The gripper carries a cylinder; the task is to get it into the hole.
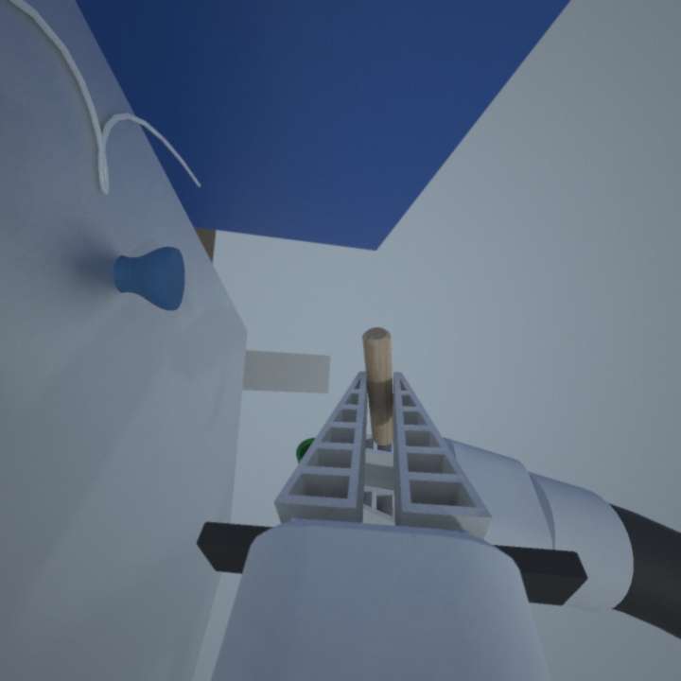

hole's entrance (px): [311, 450]
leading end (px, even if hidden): [383, 437]
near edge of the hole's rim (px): [311, 461]
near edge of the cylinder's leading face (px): [384, 444]
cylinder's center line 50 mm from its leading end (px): [377, 355]
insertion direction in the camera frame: [0.07, 0.79, 0.61]
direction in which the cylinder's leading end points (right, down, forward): [0.12, 0.79, 0.61]
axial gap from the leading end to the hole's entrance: 3.1 mm
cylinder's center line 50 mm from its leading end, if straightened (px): [384, 354]
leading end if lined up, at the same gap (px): [310, 446]
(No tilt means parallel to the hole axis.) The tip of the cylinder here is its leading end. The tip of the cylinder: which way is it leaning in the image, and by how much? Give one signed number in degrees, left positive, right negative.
-3°
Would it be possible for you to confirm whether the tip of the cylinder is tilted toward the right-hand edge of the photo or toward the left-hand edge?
It is tilted toward the right-hand edge.
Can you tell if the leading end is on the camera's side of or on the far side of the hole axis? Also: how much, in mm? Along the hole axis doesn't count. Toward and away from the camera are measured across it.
far side, 1.3 mm
